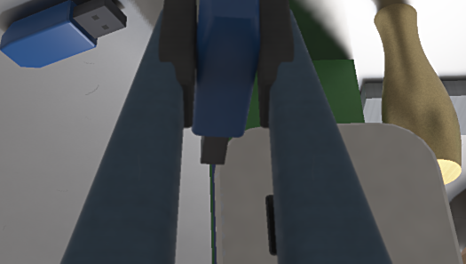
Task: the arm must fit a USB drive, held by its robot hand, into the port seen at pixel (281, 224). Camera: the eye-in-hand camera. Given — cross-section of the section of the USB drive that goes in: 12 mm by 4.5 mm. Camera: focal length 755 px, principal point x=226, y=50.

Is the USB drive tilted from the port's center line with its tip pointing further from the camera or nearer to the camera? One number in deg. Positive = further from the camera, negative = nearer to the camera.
-1
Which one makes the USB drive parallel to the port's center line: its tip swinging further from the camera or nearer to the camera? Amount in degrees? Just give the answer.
1° further
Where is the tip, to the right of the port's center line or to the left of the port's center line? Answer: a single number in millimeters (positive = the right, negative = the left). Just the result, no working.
-14
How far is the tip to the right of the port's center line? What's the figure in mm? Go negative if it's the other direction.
-14
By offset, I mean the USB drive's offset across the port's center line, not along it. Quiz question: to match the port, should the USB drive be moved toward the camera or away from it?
Toward it
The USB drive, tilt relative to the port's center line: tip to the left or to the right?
Left
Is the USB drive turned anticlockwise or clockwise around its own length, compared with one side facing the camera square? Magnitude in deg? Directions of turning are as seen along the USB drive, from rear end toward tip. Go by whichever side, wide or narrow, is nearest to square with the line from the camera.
6° anticlockwise
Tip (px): x=212, y=137
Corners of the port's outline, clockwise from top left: x=267, y=197, x=290, y=196, x=295, y=252, x=271, y=253
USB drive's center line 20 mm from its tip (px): x=221, y=72
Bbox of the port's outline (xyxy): [267, 196, 295, 253]
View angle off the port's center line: 26°
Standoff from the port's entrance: 20 mm
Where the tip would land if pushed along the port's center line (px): x=214, y=187
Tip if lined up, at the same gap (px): x=287, y=176
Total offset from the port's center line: 16 mm
